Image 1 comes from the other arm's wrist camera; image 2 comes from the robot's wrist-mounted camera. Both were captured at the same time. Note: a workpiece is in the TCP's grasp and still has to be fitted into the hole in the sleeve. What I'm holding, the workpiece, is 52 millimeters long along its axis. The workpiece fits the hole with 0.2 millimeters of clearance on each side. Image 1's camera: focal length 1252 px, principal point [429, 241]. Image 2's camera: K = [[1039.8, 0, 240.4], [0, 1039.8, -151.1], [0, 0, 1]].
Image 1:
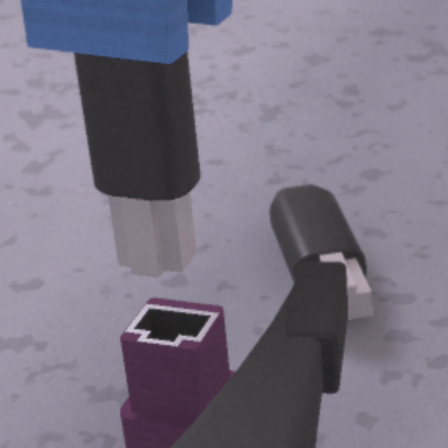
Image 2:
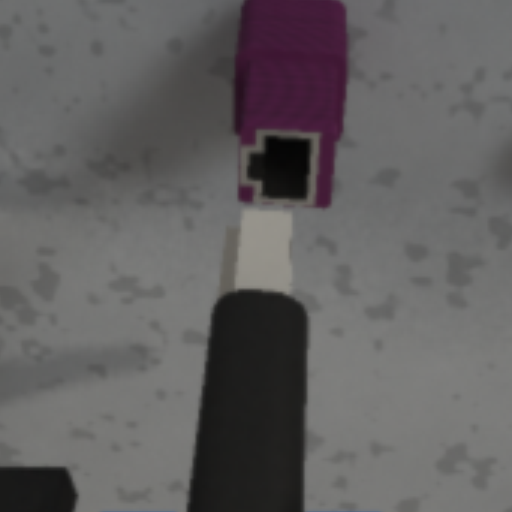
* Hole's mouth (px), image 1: [172, 322]
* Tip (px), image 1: [158, 259]
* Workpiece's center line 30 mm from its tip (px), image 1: [137, 100]
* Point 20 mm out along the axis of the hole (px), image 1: [160, 225]
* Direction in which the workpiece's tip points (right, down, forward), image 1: [0.00, 0.86, 0.51]
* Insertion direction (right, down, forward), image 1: [0.00, 0.86, 0.51]
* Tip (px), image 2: [267, 241]
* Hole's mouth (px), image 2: [286, 168]
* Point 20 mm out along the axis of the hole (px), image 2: [281, 276]
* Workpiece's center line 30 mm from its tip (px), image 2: [251, 453]
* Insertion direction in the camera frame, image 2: [0.07, -0.43, 0.90]
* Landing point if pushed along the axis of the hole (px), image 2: [271, 166]
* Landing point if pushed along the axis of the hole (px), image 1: [167, 328]
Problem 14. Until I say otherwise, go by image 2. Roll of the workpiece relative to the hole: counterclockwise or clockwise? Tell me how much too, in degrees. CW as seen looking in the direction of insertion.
Counterclockwise, 2 degrees
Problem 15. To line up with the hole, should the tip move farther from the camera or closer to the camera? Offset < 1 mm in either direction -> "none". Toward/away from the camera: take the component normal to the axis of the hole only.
none
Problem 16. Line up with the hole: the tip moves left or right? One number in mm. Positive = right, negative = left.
+2.1
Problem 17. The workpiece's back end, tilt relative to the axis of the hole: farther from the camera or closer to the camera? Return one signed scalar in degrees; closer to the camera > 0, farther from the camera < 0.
0
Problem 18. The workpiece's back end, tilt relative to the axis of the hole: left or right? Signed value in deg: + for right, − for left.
-1
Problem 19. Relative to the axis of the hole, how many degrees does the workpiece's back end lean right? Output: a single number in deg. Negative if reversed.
-1
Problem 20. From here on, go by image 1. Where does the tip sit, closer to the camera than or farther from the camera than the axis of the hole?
Closer
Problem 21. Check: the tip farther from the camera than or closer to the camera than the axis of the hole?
Closer
